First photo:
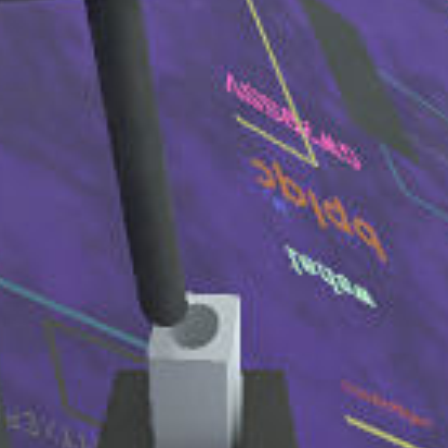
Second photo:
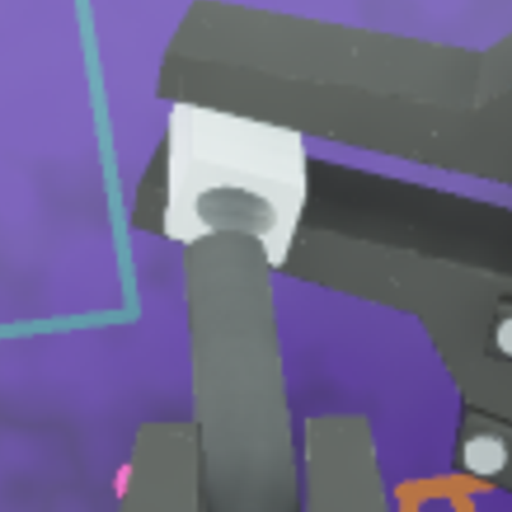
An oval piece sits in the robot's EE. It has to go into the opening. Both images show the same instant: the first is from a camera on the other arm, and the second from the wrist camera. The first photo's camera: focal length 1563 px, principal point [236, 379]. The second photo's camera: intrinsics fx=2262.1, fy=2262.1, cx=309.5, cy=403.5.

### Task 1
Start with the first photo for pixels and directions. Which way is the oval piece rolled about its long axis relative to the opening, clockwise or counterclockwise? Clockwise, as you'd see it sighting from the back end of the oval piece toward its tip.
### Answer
Counterclockwise
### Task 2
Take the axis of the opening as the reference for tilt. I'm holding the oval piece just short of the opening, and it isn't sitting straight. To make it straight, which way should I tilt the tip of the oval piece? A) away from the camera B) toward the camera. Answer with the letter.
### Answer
B
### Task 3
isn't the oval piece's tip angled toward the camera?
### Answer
no
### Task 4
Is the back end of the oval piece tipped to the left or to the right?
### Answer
left
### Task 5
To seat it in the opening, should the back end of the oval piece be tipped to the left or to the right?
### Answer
right
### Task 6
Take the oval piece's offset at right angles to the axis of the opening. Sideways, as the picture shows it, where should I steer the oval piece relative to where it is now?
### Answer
Further right
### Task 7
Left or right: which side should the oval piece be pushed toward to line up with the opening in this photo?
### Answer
right
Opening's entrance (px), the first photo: [194, 325]
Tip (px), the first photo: [163, 303]
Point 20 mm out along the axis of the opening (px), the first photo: [188, 169]
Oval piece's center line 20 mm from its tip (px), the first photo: [138, 152]
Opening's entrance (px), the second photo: [236, 212]
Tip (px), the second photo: [224, 252]
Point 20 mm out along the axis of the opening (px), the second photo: [237, 302]
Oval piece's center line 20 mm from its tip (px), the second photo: [236, 363]
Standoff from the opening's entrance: 0.27 cm
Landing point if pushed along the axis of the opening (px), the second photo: [224, 240]
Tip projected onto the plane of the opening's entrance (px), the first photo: [164, 323]
